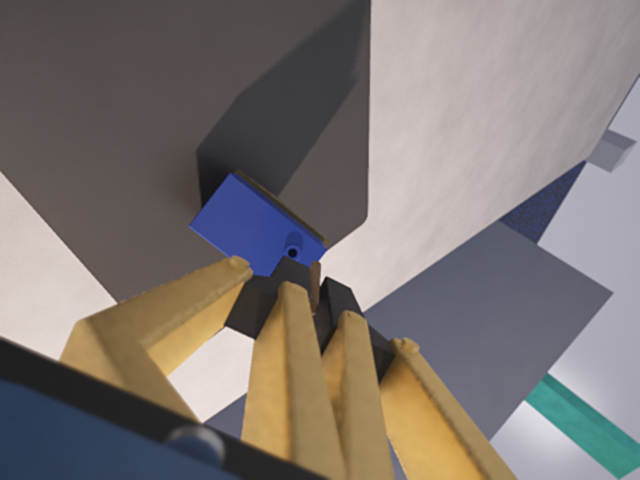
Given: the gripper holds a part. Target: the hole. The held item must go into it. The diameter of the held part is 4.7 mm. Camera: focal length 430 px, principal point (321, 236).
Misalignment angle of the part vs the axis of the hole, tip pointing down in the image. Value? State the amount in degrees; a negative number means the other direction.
0.6

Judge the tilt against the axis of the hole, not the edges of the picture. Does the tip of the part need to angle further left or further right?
Further left

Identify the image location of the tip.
(316, 265)

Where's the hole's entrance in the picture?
(292, 253)

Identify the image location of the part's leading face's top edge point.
(316, 260)

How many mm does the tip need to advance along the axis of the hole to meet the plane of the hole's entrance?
Hard to tell when looking along the axis: about 32 to 55 mm. A look from the side would settle it.

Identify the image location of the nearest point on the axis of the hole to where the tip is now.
(292, 267)

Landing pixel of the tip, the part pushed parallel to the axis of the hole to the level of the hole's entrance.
(312, 251)
